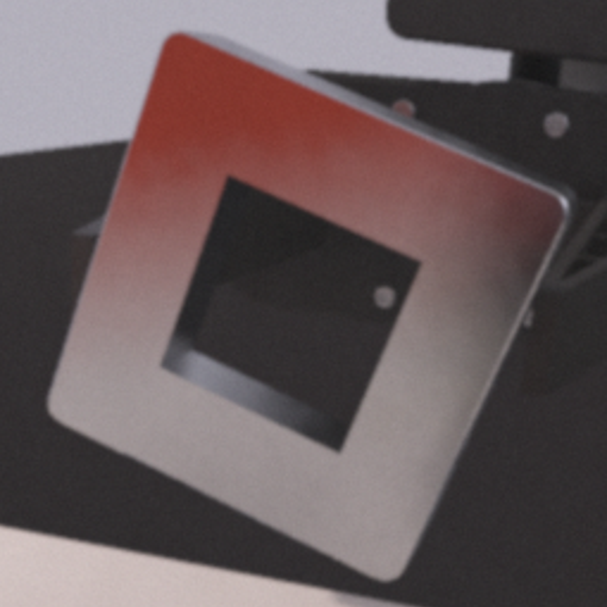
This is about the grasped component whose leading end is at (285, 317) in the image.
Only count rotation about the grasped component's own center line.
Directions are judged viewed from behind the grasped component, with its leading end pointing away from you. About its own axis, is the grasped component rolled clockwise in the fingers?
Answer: No

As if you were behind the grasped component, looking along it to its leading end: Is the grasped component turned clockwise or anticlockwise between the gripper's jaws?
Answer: Anticlockwise
